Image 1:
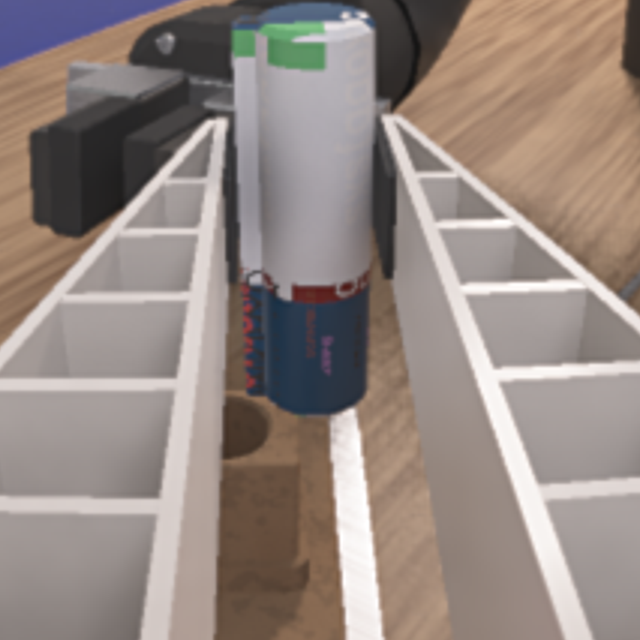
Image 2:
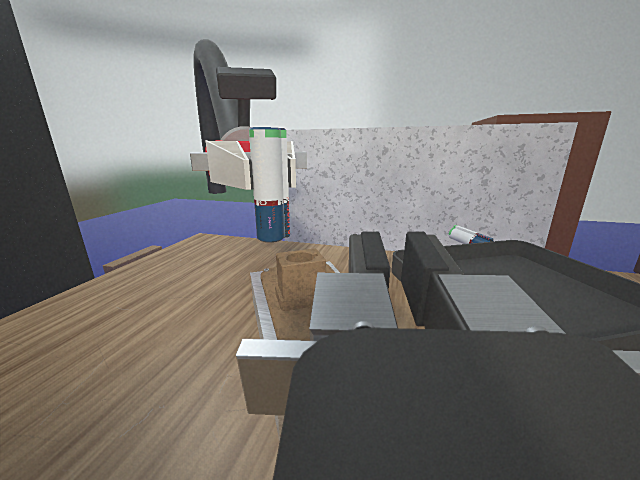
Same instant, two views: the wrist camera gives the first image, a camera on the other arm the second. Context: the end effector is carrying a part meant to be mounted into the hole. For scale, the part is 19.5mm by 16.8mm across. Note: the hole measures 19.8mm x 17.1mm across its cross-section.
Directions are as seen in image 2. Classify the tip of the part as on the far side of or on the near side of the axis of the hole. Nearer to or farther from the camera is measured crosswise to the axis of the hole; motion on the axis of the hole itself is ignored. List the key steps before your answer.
Image 2: tip at (271, 238), hole at (300, 256)
Image 1: tip at (315, 391), hole at (220, 426)
Let g be the gap along the axis, d the offset away from image 2's camera, and s the offset to the right in image 2
s ≈ -16.8 mm
In image 2 it looks 11.5 mm out along the axis: 0.93 g + 0.38 d + 0.02 s = 11.5
In image 1 it looks 5.0 mm out along the axis: 0.79 g - 0.59 d + 0.14 s = 5.0
Solving: g = 11.5 mm, d = 3.0 mm
So: far side
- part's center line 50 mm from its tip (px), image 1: (314, 98)
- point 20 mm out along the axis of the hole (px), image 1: (216, 328)
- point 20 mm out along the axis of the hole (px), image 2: (298, 224)
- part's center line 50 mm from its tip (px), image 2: (266, 151)
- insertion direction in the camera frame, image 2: [0.01, 0.94, 0.33]
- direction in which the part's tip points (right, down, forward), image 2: [0.00, 0.94, 0.34]
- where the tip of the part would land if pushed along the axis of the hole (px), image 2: (272, 256)
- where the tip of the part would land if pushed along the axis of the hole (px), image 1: (314, 446)
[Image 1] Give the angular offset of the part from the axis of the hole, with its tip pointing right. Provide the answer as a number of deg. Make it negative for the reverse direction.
+1
